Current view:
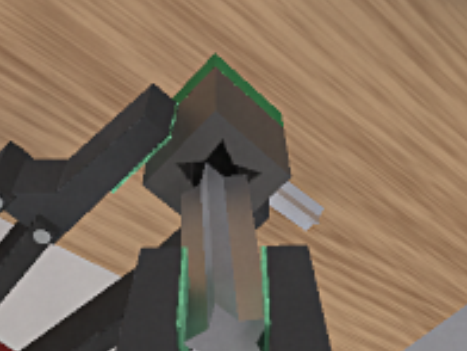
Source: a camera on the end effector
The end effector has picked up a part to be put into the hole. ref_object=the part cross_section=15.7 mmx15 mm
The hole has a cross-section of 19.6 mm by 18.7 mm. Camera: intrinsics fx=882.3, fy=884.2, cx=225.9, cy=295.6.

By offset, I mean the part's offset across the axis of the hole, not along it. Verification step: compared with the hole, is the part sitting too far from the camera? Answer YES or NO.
YES

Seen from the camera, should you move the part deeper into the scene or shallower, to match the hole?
Shallower

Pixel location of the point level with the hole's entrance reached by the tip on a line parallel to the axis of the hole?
(216, 188)

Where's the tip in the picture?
(216, 194)

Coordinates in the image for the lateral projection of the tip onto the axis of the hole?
(216, 187)

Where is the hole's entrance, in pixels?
(216, 181)

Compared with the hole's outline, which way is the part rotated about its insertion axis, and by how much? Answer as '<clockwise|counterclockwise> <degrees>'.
counterclockwise 24

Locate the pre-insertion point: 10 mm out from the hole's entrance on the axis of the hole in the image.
(216, 202)

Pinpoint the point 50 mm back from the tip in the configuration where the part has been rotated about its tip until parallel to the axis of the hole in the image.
(217, 322)

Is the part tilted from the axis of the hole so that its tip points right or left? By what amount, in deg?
Left, 2°

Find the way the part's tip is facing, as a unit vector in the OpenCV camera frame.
[-0.04, -0.50, 0.86]

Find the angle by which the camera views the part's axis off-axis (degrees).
24°

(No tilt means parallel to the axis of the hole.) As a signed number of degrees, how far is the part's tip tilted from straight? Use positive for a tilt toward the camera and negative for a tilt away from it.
-5°

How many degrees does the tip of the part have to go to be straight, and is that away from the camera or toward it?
5°, toward the camera

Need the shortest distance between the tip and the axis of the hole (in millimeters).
2 mm

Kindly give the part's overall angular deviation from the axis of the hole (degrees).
5°
